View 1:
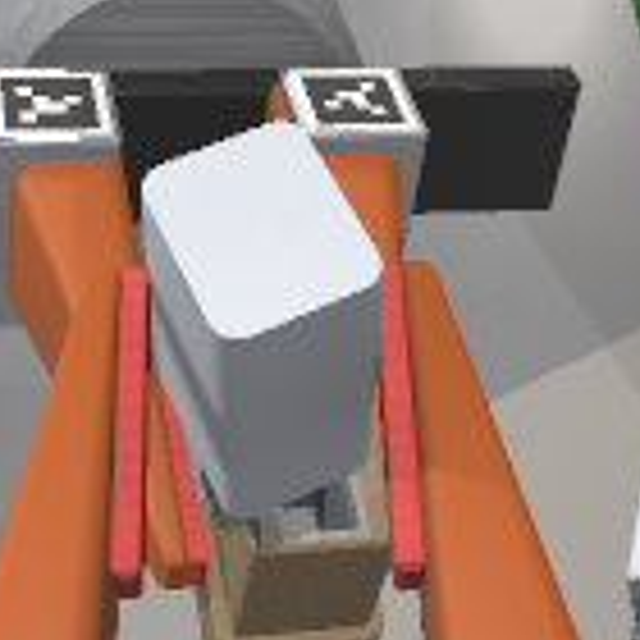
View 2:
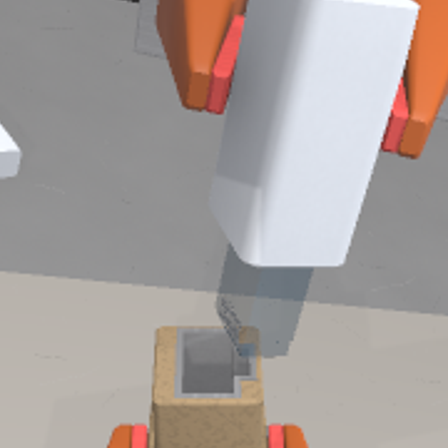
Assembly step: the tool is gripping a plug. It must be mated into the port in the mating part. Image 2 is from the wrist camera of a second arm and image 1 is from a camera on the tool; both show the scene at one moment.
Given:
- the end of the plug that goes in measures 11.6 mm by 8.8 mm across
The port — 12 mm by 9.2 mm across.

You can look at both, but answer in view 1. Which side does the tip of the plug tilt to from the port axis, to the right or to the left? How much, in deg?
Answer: right, 6°
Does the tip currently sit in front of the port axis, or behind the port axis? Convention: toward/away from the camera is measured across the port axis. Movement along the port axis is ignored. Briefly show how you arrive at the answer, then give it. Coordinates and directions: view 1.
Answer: View 1: tip at (266, 488), port at (313, 478)
View 2: tip at (249, 332), port at (207, 361)
Let g be the gap along the axis, d the offset away from view 1's camera, and s the offset to the right in view 1
s ≈ -4.2 mm
In view 1 it looks -2.2 mm out along the axis: 0.58 g + 0.82 d + 0.02 s = -2.2
In view 2 it looks 4.0 mm out along the axis: 0.72 g - 0.63 d + 0.27 s = 4.0
Solving: g = 3.0 mm, d = -4.7 mm
Answer: in front
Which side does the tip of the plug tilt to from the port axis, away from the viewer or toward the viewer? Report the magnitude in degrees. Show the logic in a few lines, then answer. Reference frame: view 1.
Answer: If it were straight, the plug would be seen about 34° from end-on
It's seen about 24° from end-on
Its back end leans 34 - 24 = 10° toward the viewer, so its tip points away from the viewer
Answer: away, 10°
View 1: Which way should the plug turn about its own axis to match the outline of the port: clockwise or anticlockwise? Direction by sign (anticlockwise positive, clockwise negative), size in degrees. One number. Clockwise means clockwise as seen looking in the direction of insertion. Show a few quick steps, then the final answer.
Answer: Across its tip, its midline runs from (224, 507) to (307, 469)
Matched to the port, that would run from (220, 495) to (311, 481)
So it's rolled about 16° anticlockwise
Answer: -16
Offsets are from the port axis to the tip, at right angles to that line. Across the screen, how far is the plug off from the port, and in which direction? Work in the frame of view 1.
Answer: 4.2 mm to the left
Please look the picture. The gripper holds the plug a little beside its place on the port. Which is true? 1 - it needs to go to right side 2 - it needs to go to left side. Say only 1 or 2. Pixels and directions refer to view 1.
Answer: 1
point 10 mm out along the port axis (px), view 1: (330, 418)
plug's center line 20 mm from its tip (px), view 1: (263, 389)
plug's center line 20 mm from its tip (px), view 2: (282, 199)
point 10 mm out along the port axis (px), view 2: (207, 305)
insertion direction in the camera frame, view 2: [0.00, 0.71, 0.70]
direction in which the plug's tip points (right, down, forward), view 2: [-0.18, 0.79, 0.59]
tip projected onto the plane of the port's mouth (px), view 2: (248, 348)
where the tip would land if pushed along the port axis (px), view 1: (261, 505)
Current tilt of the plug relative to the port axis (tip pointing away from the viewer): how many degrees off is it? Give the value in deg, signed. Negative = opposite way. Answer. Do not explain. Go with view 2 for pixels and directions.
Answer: -8
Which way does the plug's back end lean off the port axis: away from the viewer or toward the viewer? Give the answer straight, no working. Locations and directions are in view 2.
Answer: away
